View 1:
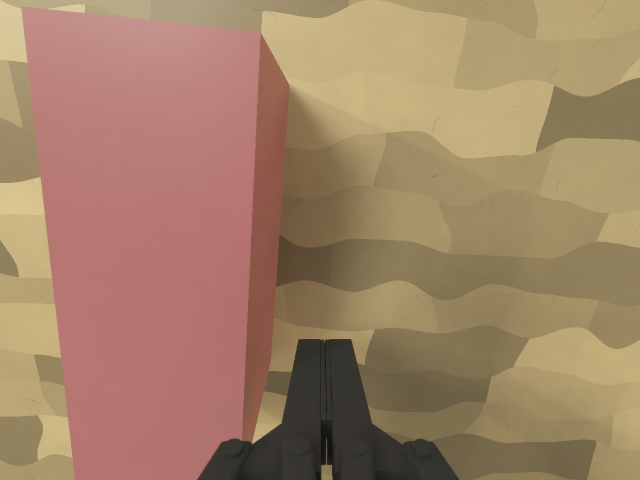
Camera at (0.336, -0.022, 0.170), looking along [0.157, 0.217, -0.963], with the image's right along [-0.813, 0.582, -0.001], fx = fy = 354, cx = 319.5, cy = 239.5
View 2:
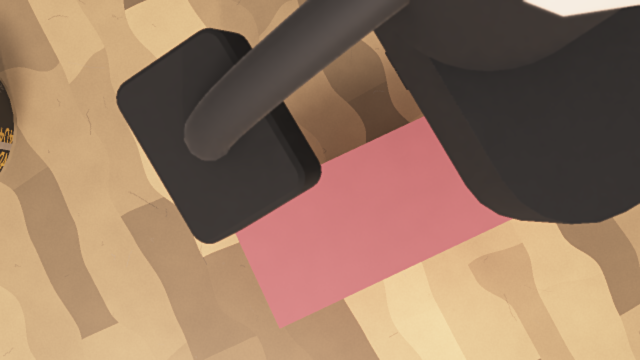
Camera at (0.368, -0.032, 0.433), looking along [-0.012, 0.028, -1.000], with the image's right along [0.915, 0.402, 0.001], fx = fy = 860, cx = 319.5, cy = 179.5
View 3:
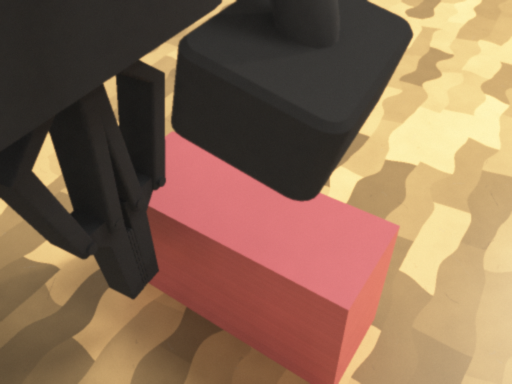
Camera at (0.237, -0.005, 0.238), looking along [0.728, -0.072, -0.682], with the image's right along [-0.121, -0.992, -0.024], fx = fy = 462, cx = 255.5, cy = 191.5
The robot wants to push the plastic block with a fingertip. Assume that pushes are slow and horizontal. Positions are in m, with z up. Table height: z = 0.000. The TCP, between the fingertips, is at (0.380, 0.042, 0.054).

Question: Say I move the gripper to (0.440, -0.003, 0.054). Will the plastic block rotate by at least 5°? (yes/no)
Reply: yes

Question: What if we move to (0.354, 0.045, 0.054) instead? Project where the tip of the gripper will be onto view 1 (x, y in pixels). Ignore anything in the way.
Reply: (386, 326)

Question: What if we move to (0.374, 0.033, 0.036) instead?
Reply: (322, 307)
